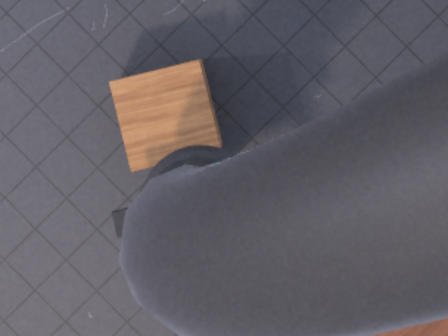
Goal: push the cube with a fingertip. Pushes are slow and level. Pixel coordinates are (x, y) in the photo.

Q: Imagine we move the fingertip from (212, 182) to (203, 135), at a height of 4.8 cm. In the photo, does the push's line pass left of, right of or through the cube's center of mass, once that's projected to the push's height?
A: Right of it

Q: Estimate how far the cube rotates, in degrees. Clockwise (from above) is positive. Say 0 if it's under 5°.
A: -12
